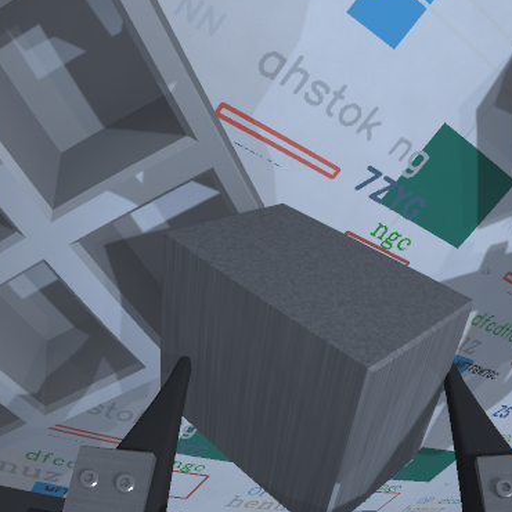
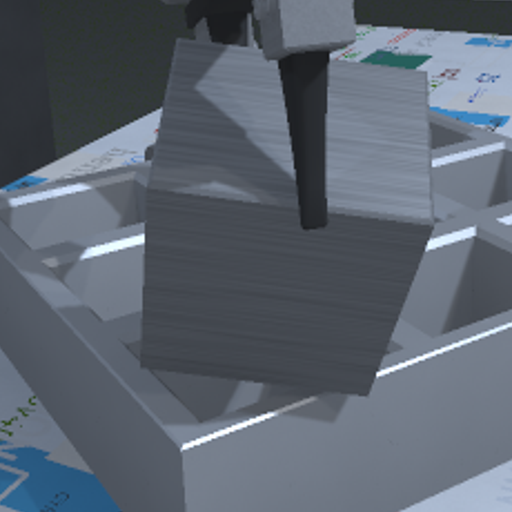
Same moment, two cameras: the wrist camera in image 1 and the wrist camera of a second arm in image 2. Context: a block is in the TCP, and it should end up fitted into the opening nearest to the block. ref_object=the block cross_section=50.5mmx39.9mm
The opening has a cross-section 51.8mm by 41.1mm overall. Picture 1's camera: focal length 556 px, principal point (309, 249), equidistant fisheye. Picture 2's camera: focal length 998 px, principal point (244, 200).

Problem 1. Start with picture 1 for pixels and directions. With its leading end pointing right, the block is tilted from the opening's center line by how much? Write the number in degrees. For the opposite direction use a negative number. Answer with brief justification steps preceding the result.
Leading end at (218, 298)
50 mm back along its center line: (357, 395)
If it were straight, that would be at (263, 449)
The difference has a component of 107.9 px right
At about 4.44 px/mm, that's 107.9 / 4.44 = 24.3 mm
Its tail end leans asin(24.3 / 50) = 29° that way, so its leading end points left
Final answer: -29
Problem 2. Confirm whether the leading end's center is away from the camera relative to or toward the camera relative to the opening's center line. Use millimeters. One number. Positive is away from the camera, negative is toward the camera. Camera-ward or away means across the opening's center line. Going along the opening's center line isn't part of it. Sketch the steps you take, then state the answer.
Picture 1: leading end at (218, 298), opening at (186, 274)
Picture 2: leading end at (260, 309), opening at (256, 342)
Let g be the gap along the axis, d the offset away from picture 1's camera, and s the offset to the right in picture 1
s ≈ 7.4 mm
In picture 1 it looks 8.5 mm out along the axis: 0.65 g + 0.76 d - 0.03 s = 8.5
In picture 2 it looks 7.5 mm out along the axis: 0.87 g - 0.12 d - 0.48 s = 7.5
Solving: g = 12.8 mm, d = 0.5 mm
Final answer: 0.5
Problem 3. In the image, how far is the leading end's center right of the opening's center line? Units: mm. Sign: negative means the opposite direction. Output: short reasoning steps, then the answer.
Leading end at (218, 298), opening at (186, 274)
Gap along the axis ≈ 12.9 mm
Pushed straight in, it lands at (210, 269)
Its miss has a component of 25.0 px right
Scale that way ≈ 3.38 px/mm
Offset = 25.0 / 3.38 = 7.4 mm
Final answer: 7.4
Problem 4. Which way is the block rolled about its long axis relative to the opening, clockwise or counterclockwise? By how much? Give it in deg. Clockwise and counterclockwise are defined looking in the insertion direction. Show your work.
Across its leading end, its midline runs from (213, 366) to (226, 218)
Matched to the opening, that would run from (248, 340) to (181, 245)
So it's rolled about 35° clockwise
Final answer: clockwise, 35°
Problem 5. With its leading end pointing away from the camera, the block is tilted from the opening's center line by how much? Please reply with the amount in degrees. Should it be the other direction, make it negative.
1
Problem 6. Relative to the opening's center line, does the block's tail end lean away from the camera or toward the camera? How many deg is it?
toward, 1°
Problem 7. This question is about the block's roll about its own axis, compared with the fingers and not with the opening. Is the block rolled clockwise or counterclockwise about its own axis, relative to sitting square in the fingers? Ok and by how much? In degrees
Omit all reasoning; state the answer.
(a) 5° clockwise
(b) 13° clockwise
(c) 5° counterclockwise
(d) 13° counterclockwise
b
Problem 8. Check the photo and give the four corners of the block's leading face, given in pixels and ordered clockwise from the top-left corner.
(164, 233), (278, 205), (259, 345), (161, 390)
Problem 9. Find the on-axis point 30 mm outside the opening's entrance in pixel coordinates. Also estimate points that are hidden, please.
(202, 348)
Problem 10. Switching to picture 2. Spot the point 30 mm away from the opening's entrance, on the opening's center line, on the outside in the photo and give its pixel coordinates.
(252, 229)
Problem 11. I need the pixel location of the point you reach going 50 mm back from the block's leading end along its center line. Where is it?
(289, 166)
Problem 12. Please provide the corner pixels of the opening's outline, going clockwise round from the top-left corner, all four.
(125, 337), (298, 283), (393, 347), (204, 415)
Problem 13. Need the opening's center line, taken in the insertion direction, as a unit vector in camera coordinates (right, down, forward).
[0.03, 0.93, 0.37]
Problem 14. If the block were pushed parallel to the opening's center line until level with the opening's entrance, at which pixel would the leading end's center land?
(262, 357)
